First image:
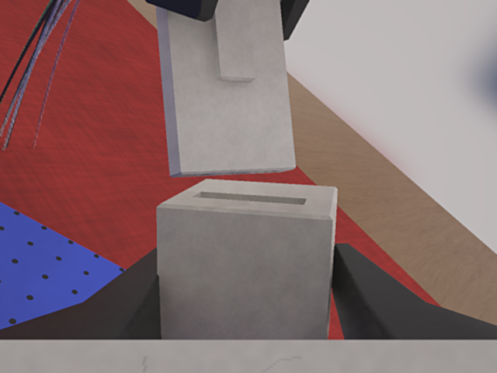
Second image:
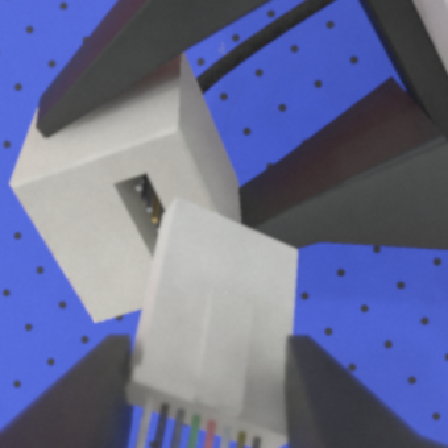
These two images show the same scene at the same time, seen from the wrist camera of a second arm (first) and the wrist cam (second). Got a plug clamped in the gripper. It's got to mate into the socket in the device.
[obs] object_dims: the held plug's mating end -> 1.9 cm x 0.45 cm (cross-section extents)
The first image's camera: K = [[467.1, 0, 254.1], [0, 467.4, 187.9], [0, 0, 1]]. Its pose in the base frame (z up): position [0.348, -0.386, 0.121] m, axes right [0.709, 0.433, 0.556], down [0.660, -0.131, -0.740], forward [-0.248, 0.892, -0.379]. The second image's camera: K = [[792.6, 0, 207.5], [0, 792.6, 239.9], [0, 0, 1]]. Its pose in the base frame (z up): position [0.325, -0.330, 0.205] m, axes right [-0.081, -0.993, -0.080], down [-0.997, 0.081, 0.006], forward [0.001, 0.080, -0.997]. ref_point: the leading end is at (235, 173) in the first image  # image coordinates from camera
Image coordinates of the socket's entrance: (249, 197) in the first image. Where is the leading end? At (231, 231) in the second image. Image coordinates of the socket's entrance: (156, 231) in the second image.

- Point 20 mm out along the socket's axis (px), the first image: (252, 81)
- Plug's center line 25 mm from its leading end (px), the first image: (220, 10)
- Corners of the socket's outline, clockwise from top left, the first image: (191, 197), (200, 191), (306, 198), (304, 204)
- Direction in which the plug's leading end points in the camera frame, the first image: [0.09, 0.99, -0.05]
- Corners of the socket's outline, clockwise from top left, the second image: (113, 183), (146, 172), (197, 274), (166, 284)
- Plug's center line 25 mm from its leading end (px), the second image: (209, 386)
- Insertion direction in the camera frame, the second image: [-0.01, -0.58, 0.81]
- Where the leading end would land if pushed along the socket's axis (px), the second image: (229, 206)
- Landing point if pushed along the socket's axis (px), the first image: (234, 213)
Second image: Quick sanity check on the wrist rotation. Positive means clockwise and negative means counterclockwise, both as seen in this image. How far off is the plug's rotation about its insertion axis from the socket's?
-41°
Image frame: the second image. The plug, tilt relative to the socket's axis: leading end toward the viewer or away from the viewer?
Toward
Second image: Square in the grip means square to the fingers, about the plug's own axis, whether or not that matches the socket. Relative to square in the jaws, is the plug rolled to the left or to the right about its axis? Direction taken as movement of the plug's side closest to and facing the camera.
Right
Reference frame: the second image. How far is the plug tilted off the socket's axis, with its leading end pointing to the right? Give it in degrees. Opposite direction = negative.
7
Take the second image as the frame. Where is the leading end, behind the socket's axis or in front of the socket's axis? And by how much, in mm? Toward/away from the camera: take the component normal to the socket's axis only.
In front, 4 mm
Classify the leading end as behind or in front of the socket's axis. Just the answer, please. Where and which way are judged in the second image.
In front
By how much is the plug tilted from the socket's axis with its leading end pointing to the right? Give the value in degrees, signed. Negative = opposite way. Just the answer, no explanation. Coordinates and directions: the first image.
6
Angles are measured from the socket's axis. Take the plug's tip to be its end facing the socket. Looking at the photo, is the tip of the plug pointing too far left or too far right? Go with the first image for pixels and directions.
It's pointing too far right.
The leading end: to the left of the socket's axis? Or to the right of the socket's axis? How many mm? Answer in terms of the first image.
Left, 2 mm
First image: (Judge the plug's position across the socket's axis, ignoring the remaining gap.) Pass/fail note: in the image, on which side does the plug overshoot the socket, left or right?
Left
